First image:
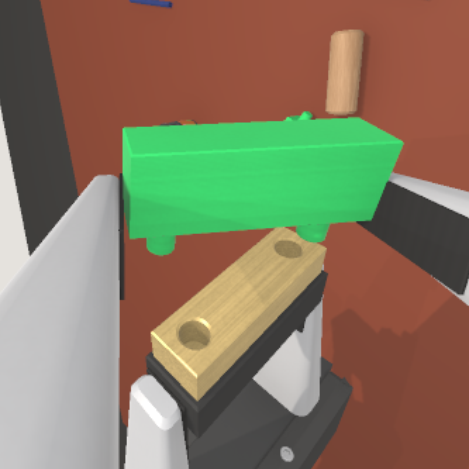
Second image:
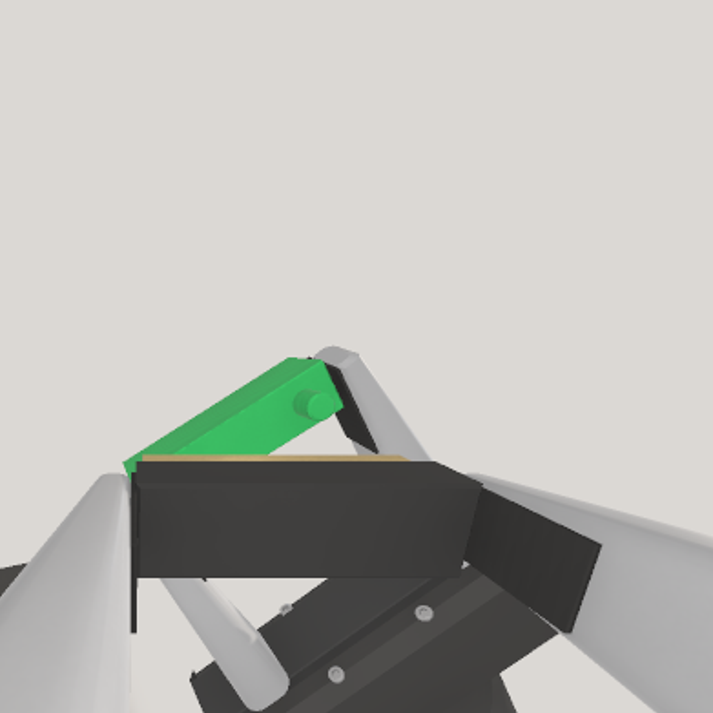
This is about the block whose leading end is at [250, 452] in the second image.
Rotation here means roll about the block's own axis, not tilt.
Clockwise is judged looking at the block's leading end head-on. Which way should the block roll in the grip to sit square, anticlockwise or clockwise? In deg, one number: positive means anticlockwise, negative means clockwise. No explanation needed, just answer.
6

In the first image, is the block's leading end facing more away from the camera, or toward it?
Away
